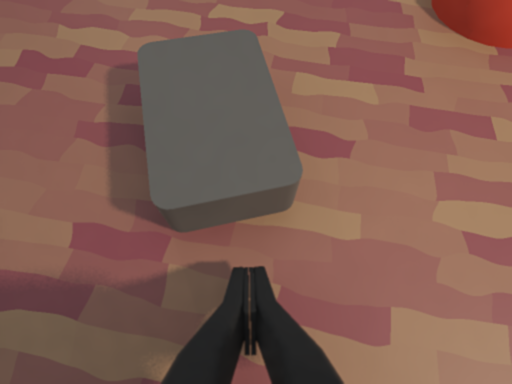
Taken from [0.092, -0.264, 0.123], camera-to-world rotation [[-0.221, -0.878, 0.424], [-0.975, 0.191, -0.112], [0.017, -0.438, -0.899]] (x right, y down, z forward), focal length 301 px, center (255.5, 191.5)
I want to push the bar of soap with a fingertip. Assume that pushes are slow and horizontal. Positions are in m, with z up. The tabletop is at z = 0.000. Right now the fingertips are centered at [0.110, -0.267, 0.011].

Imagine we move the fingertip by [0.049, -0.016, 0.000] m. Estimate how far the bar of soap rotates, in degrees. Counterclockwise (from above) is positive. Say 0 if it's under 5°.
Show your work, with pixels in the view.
The push goes from [249, 284] to [260, 162].
In the view, it goes mostly up.
The center of mass is at [214, 124].
The push's line passes right of the center of mass.
Pushing up, right of the center of mass, turns it counterclockwise.
Answer: 13

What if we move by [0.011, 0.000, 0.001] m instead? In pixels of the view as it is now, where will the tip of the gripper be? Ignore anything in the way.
[243, 254]
